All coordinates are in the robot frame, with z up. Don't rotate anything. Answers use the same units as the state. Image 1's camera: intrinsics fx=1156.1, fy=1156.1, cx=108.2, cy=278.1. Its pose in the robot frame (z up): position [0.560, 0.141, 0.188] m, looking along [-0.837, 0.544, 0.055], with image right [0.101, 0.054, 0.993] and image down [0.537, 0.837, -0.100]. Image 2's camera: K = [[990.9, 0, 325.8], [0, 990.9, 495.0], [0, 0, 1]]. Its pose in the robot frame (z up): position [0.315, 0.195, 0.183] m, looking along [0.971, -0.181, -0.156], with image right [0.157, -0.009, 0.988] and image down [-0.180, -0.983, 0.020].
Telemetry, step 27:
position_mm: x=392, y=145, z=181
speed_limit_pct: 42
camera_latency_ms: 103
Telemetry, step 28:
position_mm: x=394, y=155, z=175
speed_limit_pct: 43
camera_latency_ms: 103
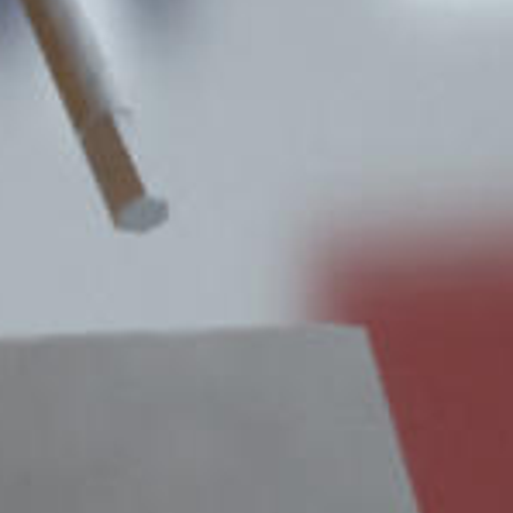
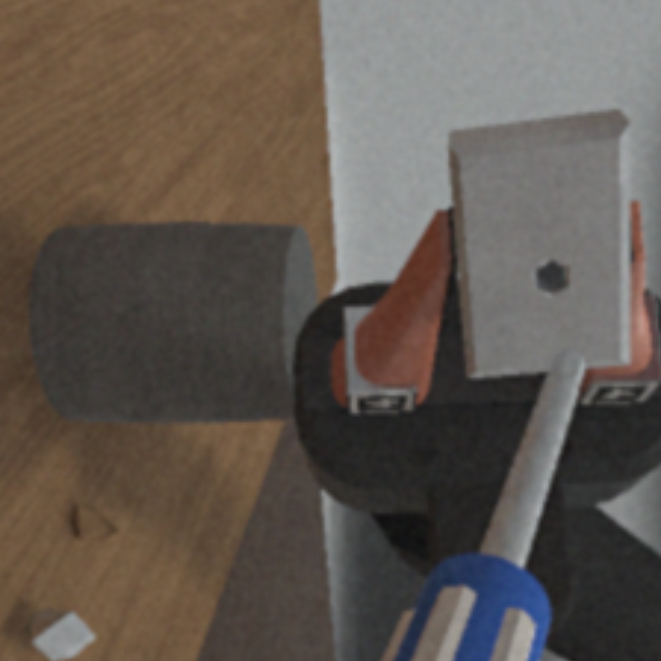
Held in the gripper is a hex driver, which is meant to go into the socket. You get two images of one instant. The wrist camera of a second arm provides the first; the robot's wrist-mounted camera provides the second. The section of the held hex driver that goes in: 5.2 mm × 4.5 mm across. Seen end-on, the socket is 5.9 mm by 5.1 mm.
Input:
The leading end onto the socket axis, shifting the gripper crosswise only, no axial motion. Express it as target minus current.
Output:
x=-3, y=8, z=-2
